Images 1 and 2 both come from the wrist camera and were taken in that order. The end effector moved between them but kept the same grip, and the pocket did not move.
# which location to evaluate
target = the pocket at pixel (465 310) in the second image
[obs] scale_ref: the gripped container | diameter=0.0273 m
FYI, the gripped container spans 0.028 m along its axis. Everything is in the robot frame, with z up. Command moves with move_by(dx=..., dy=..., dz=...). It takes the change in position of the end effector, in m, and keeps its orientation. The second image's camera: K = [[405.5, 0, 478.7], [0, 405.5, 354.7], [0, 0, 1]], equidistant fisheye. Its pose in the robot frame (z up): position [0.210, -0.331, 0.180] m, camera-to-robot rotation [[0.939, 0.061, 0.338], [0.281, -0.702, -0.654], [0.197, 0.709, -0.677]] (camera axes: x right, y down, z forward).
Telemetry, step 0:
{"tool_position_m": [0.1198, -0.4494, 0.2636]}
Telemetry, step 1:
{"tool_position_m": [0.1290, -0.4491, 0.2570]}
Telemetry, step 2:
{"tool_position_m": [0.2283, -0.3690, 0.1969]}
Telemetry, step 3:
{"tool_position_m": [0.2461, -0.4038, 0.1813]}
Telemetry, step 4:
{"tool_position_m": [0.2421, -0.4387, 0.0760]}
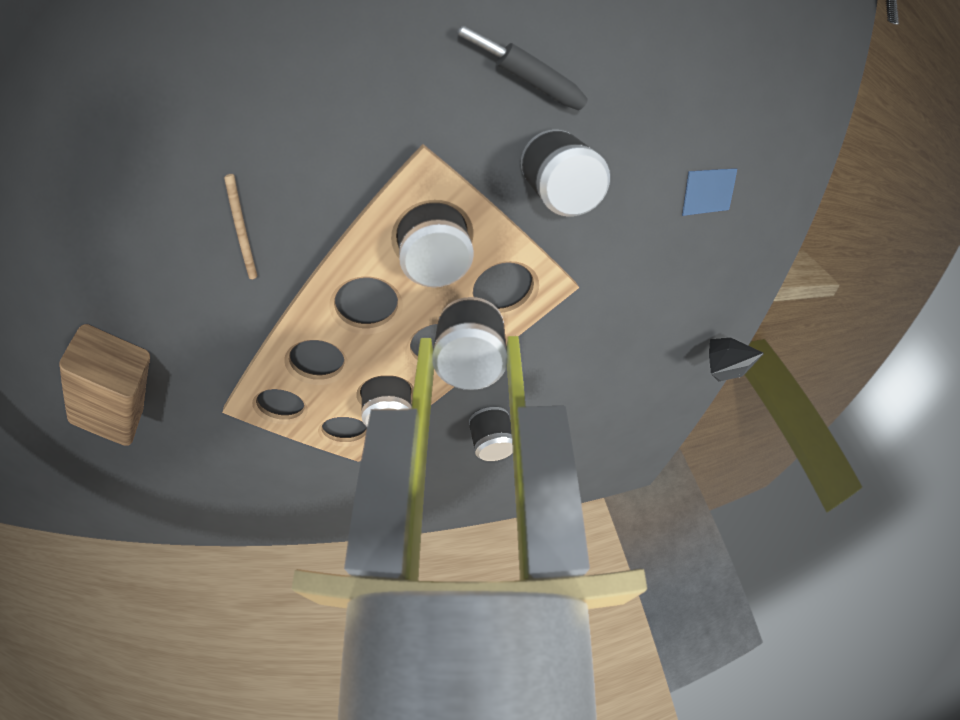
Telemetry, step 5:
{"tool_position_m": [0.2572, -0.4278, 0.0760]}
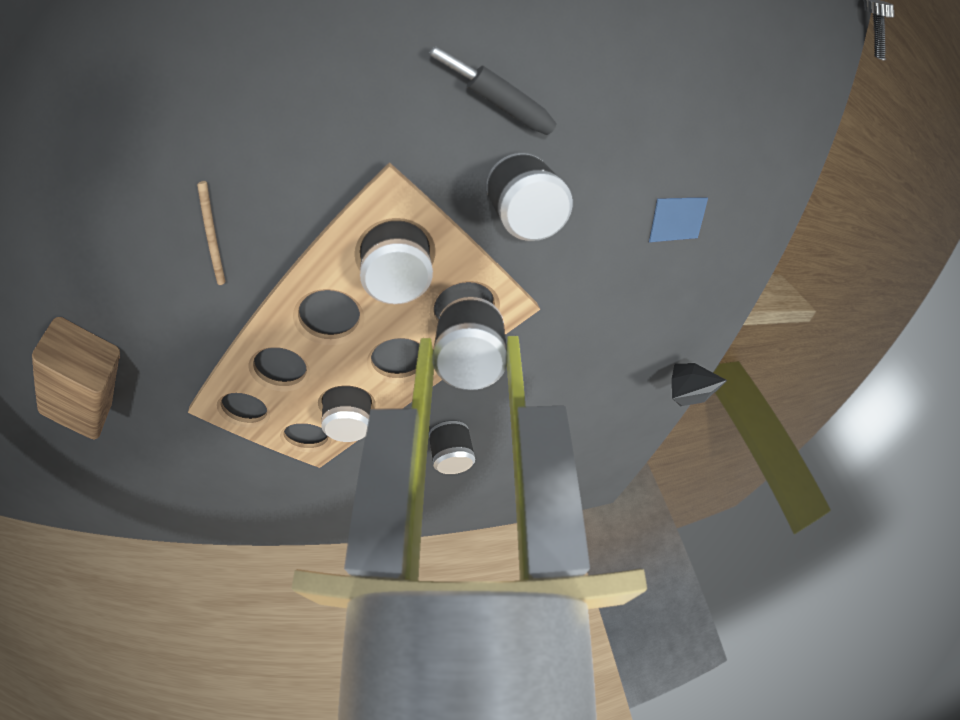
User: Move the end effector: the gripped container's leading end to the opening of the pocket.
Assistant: move_by(dx=0.0028, dy=-0.0073, dz=-0.0186)
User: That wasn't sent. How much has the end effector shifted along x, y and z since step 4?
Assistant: [0.0151, 0.0109, 0.0000]
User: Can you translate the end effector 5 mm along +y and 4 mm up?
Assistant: move_by(dx=0.0000, dy=0.0050, dz=0.0040)
